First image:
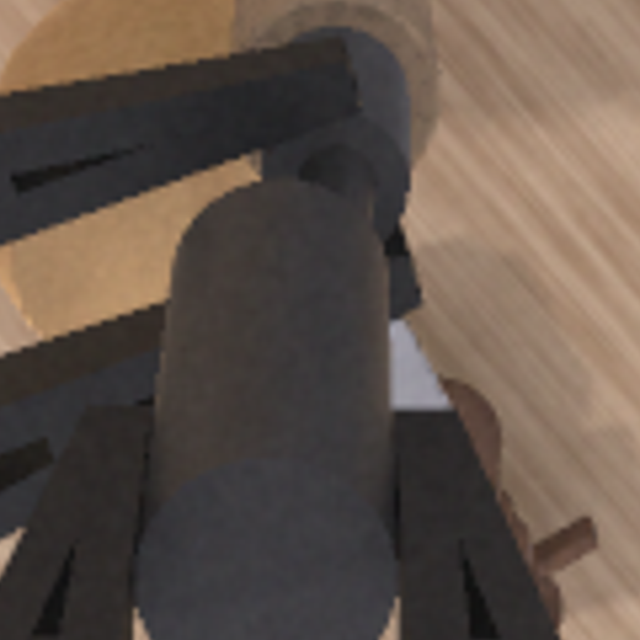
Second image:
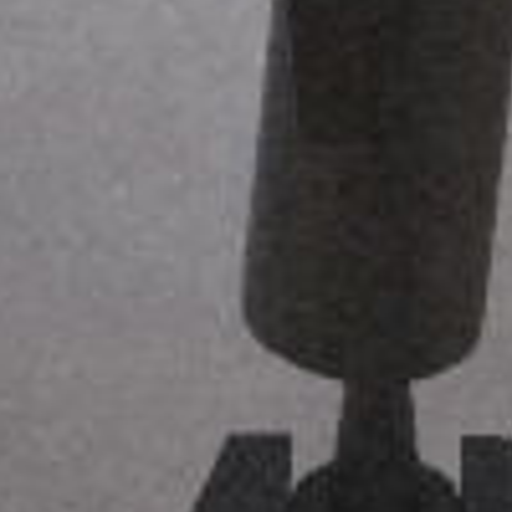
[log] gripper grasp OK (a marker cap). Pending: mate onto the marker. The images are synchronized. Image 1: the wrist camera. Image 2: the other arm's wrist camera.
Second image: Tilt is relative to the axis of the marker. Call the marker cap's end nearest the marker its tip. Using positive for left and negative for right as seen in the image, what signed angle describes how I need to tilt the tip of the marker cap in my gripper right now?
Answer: -5°
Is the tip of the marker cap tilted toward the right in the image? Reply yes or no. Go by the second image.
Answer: no
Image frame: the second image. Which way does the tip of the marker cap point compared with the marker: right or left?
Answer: Left
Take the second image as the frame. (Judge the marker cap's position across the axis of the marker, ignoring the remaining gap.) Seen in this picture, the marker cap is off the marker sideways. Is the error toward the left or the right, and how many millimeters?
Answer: Toward the left, 1.2 mm
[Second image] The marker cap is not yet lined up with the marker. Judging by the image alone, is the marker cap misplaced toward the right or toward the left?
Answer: Toward the left
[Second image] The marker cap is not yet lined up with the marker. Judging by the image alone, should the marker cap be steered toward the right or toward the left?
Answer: Toward the right
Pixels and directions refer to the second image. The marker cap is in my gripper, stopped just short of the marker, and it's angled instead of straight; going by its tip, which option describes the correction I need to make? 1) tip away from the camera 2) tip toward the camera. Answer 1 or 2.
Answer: 2
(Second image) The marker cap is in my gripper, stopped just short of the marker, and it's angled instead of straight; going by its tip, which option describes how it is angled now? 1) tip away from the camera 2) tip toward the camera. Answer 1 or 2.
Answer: 1
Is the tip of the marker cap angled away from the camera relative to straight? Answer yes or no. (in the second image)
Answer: yes
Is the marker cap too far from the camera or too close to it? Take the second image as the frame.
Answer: Too close to the camera, by 4.2 mm.
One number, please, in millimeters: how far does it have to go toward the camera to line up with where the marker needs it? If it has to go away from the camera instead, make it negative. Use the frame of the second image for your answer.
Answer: -4.2 mm
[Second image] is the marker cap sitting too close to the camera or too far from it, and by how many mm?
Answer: too close to the camera, 4.2 mm
